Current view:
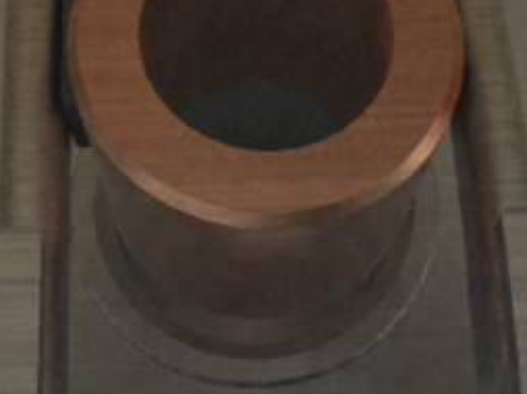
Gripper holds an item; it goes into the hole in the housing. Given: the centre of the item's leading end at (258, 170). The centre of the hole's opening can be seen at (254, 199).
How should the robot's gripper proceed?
It's lined up and straight, so guide it straight in.
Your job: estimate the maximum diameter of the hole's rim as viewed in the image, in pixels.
284
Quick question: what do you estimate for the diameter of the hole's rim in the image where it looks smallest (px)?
269
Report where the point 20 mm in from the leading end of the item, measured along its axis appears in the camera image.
(263, 88)
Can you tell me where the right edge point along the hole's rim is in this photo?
(396, 209)
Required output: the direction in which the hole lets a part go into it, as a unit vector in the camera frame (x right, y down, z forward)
[0.15, 0.37, 0.92]
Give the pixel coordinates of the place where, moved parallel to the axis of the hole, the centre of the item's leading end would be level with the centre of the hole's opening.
(256, 199)
